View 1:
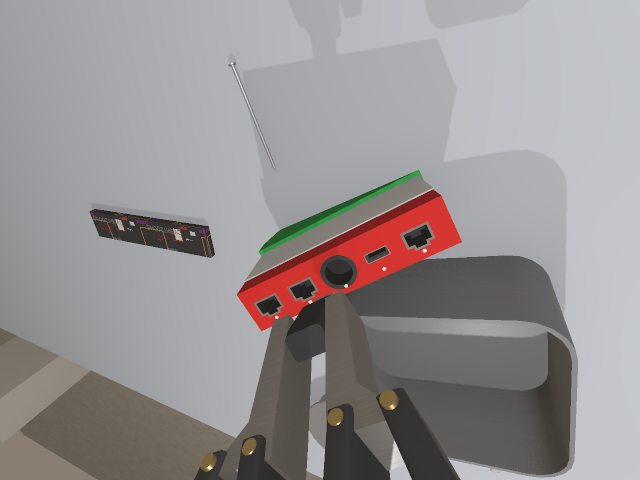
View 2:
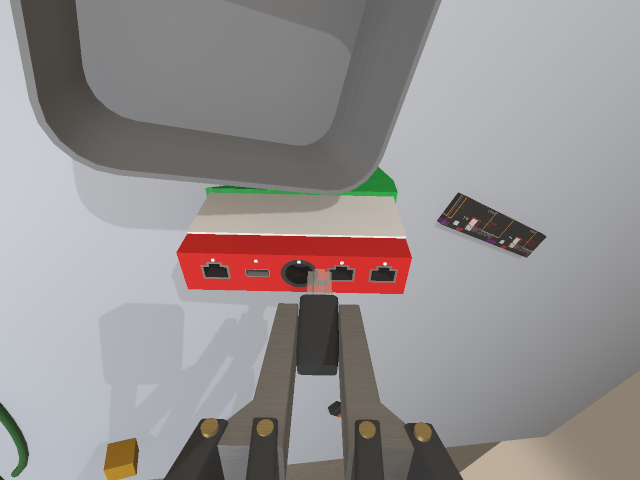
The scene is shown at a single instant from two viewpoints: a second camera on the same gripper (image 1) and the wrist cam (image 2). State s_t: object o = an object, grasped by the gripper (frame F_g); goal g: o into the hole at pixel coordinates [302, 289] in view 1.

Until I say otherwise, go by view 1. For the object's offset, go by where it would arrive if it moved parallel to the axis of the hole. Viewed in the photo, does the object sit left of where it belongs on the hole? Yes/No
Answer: No

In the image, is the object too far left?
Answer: No

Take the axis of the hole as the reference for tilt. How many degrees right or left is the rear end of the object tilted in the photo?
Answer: 6.9° left.

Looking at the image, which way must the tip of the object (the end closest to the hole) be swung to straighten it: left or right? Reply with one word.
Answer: left

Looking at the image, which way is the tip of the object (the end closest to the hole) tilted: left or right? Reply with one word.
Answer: right

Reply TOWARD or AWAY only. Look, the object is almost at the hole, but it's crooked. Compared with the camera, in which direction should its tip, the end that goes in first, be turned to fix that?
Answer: TOWARD
